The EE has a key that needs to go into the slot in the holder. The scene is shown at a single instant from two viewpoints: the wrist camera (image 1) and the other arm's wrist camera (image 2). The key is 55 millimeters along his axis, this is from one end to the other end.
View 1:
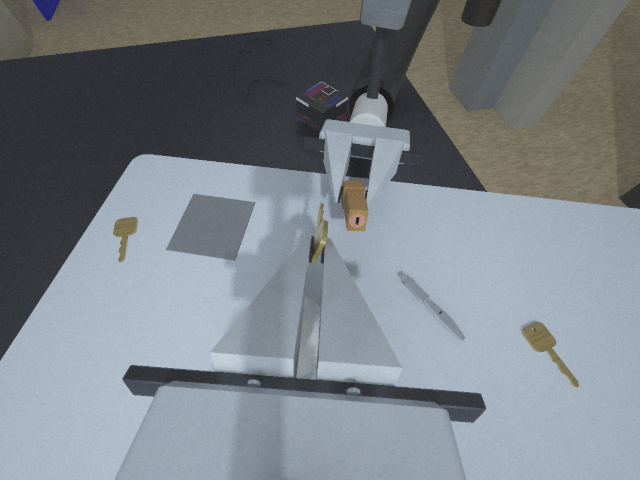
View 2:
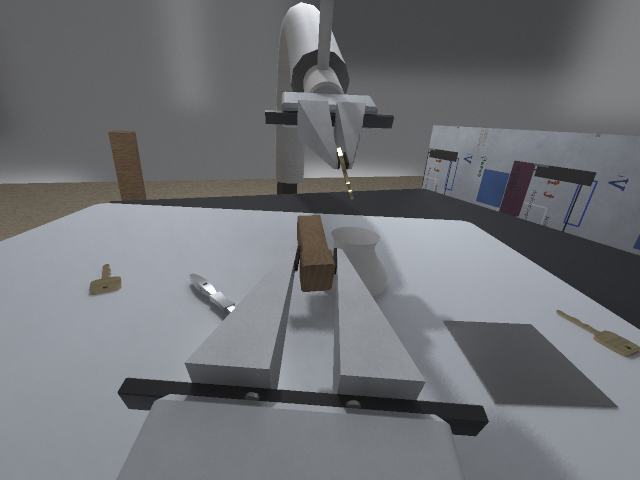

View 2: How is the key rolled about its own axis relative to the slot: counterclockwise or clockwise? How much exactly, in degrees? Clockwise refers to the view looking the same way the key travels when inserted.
Unclear from this view: probably between 27° clockwise and 4° counterclockwise. I'd look again from closer, or from another side.

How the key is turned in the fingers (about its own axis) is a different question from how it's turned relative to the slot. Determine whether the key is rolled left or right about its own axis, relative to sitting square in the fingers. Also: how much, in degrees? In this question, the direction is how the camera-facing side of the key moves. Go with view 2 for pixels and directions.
Can't tell exactly from this view: probably between 25° left and 6° right. A closer look or another angle would help.

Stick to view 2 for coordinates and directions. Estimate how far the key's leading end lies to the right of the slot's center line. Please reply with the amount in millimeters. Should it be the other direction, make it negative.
33.4

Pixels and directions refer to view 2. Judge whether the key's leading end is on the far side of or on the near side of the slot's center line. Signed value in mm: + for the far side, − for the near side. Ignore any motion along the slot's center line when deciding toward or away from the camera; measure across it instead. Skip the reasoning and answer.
-8.3

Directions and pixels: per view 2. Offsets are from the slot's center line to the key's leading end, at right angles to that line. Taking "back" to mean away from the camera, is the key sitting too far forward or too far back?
too far forward
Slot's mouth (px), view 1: (357,220)
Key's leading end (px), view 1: (321,204)
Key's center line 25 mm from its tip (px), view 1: (319,223)
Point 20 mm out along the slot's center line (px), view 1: (360,236)
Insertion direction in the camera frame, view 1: [-0.01, -0.63, 0.78]
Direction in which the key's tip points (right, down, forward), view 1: [0.05, -0.62, 0.79]
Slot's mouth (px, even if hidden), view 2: (308,227)
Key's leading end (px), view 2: (352,198)
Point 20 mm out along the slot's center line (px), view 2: (305,209)
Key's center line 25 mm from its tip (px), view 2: (346,177)
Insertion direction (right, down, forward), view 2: [0.15, 0.68, -0.72]
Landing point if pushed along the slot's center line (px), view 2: (354,203)
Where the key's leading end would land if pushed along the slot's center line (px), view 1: (321,199)
